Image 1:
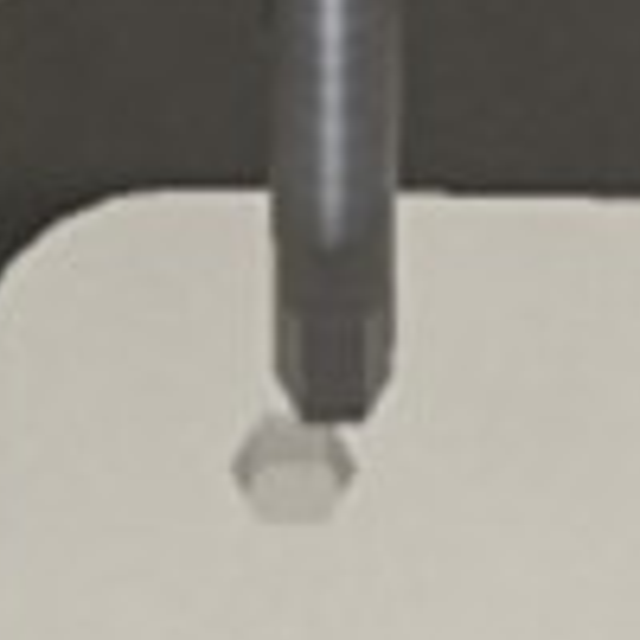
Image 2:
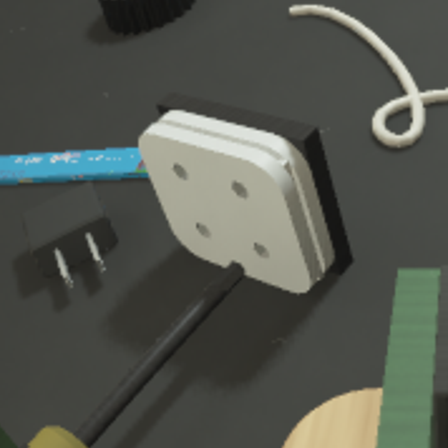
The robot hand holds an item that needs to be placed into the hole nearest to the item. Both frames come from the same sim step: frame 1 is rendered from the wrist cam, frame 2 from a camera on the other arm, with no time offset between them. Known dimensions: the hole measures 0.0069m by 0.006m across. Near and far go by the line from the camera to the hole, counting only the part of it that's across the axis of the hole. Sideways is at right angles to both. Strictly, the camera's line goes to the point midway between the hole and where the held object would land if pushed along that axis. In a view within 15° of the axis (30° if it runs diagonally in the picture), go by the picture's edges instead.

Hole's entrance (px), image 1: [293, 467]
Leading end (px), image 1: [333, 377]
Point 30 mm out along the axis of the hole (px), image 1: [289, 136]
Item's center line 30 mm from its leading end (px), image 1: [333, 28]
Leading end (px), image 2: [239, 267]
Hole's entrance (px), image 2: [261, 251]
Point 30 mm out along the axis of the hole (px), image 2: [201, 316]
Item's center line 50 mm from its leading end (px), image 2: [133, 382]
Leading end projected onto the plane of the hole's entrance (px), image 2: [256, 249]
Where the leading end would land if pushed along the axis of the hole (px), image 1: [333, 469]

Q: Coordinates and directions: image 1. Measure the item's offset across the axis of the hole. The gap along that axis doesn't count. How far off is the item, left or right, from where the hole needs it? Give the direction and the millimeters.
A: 2 mm right

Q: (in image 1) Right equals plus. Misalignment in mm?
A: 2 mm

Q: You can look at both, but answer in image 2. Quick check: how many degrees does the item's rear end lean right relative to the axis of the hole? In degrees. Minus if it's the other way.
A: 0
